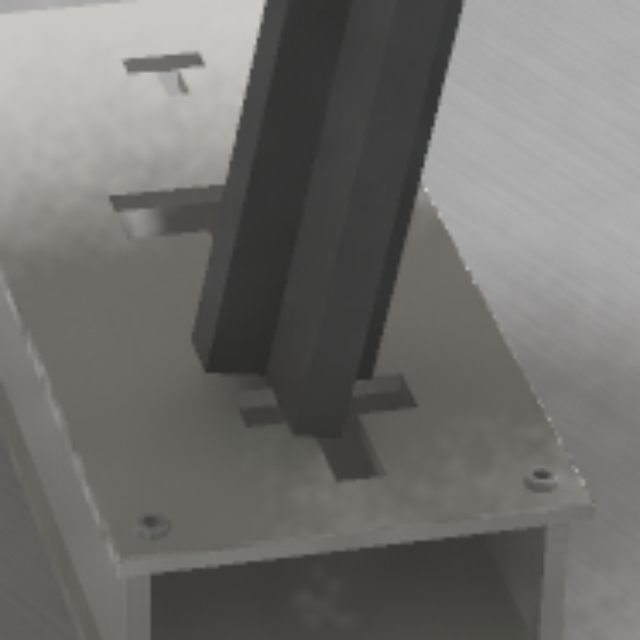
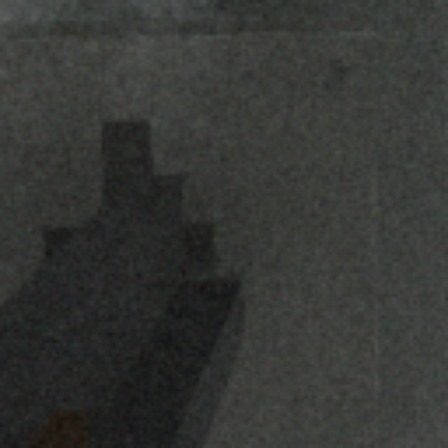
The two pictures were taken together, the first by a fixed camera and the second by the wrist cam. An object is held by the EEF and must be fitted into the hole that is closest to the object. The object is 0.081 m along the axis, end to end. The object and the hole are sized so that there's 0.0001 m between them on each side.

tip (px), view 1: [295, 390]
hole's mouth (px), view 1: [338, 430]
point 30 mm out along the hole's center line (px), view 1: [347, 227]
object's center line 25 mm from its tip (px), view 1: [335, 220]
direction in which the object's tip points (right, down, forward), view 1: [-0.21, 0.80, 0.56]
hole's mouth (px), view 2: [128, 203]
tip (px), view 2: [159, 256]
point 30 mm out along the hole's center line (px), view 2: [120, 261]
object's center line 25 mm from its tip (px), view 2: [120, 312]
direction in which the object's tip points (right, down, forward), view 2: [0.00, -0.17, 0.99]
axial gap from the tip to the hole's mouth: 2.2 mm
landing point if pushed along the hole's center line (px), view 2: [159, 251]
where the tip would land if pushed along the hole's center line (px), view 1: [294, 404]
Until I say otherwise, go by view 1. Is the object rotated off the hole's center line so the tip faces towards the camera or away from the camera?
towards
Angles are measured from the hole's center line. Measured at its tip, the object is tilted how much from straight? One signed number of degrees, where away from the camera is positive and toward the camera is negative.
-3°
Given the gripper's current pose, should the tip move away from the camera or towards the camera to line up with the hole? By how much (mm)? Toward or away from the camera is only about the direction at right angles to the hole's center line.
5.7 mm towards
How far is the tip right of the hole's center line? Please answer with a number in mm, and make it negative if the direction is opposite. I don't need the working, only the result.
-5.8
